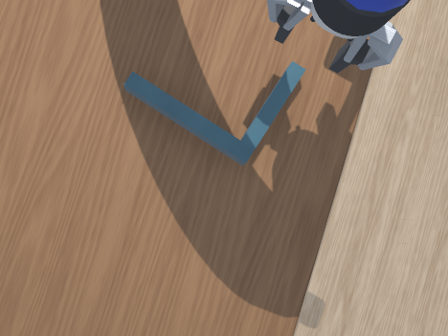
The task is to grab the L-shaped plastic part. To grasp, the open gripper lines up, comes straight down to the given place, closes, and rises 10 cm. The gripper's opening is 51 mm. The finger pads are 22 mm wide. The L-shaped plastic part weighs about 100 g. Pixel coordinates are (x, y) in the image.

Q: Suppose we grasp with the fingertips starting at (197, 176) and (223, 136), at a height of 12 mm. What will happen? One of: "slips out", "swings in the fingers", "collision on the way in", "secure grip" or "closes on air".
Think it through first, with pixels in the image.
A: Way in: a finger hits the L-shaped plastic part at (217, 125).
Answer: collision on the way in
